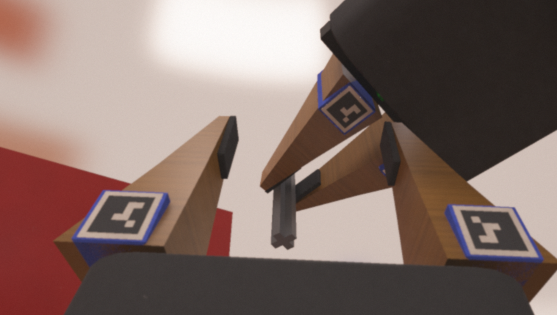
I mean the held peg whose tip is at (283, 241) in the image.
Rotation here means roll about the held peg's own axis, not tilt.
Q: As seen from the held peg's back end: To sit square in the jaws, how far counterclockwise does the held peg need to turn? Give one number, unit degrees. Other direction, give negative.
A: -11
